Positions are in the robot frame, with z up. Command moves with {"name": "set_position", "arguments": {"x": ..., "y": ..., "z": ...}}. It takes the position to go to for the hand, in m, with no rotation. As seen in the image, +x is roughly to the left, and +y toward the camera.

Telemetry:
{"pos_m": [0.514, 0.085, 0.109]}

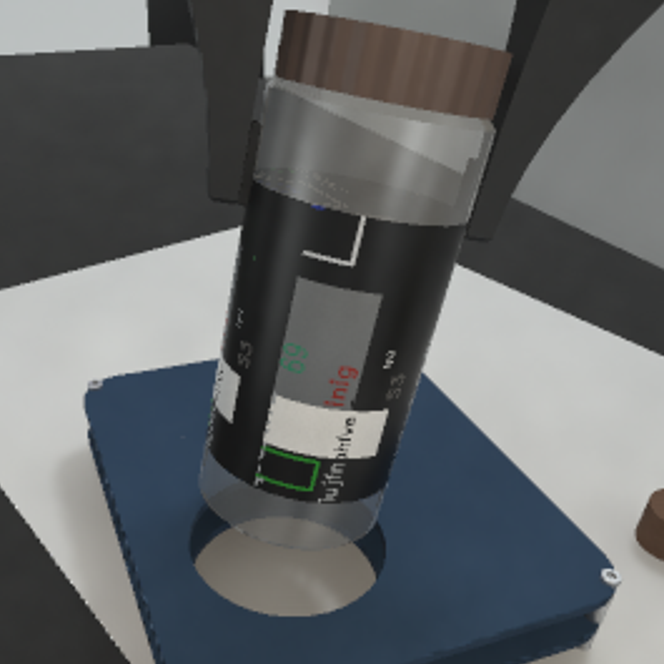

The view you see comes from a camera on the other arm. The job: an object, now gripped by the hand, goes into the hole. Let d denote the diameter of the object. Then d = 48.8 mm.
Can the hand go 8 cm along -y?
{"name": "set_position", "arguments": {"x": 0.514, "y": 0.005, "z": 0.109}}
